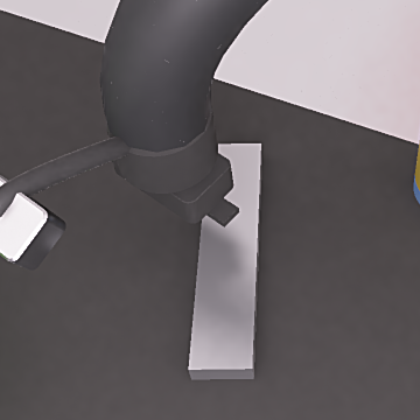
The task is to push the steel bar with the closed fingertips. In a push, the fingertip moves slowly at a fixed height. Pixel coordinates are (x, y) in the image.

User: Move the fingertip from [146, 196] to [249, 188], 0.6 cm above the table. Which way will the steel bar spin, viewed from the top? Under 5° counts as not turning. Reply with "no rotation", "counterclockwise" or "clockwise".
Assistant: clockwise

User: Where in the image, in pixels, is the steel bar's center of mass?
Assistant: [229, 251]

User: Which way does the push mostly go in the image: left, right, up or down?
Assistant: right
